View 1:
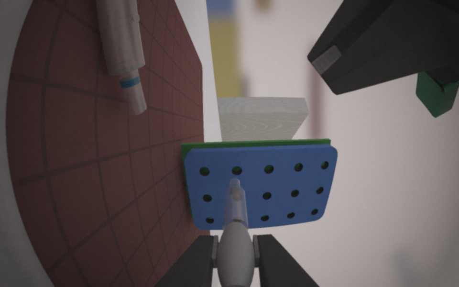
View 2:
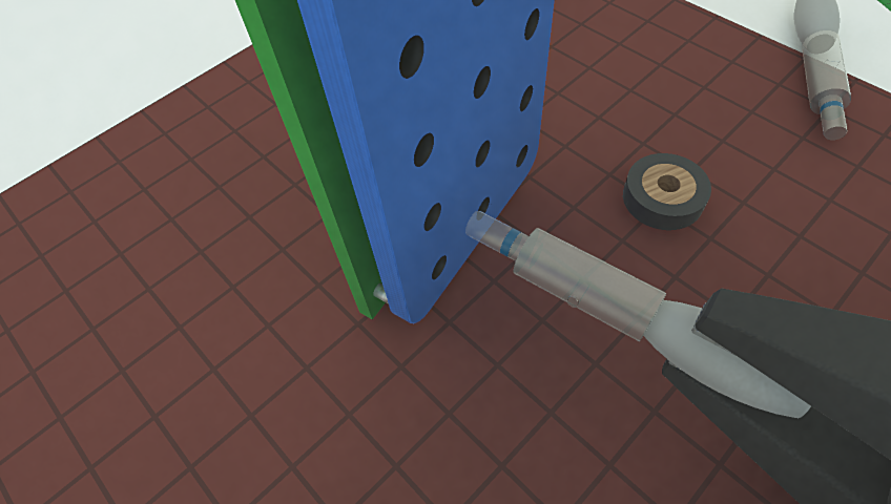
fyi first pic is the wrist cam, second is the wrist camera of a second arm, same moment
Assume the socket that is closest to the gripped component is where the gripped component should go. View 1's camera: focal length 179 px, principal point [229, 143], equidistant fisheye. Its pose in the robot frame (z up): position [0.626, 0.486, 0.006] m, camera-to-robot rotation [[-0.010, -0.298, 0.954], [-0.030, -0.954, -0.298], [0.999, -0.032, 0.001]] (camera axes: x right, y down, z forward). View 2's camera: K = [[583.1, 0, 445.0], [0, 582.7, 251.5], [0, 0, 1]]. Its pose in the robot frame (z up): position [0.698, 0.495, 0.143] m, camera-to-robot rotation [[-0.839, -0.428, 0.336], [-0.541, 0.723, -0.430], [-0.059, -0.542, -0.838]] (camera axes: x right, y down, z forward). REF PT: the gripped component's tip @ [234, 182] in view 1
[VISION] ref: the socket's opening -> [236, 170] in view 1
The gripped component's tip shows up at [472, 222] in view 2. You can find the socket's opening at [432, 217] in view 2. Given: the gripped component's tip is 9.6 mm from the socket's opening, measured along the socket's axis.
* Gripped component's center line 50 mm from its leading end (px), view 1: [235, 224]
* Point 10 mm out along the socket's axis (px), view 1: [237, 176]
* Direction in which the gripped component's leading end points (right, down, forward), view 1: [0.02, -0.28, 0.96]
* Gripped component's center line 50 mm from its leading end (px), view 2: [639, 310]
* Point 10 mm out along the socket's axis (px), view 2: [463, 232]
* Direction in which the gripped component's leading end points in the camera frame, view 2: [-0.83, -0.46, 0.32]
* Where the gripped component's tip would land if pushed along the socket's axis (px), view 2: [443, 208]
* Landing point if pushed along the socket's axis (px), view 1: [234, 176]

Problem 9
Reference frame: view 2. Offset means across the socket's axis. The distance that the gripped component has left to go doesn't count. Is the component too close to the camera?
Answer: No.

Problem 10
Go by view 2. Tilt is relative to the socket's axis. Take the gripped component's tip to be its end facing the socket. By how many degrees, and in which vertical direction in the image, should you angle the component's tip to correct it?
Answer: 2° down

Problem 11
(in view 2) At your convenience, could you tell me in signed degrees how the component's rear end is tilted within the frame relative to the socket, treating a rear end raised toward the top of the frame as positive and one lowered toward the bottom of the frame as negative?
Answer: -2°

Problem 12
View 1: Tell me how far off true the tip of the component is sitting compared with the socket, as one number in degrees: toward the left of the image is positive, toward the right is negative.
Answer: -2°

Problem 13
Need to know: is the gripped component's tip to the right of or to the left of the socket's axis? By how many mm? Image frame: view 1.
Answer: Left, 2.6 mm

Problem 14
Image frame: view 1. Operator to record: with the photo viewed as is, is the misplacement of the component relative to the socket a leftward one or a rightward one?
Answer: Leftward
